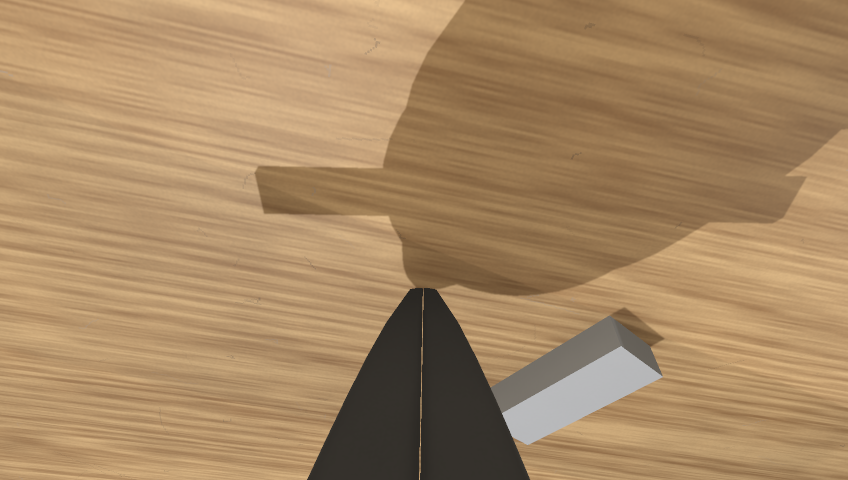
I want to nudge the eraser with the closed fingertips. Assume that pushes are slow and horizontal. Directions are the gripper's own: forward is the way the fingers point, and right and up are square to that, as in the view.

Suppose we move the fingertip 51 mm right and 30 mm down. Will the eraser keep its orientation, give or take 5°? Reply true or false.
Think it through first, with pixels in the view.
The push goes from (423, 296) to (590, 369).
In the view, it goes mostly right.
The center of mass is at (565, 385).
The push's line passes above the center of mass.
Pushing right, above the center of mass, turns it clockwise.
Answer: false
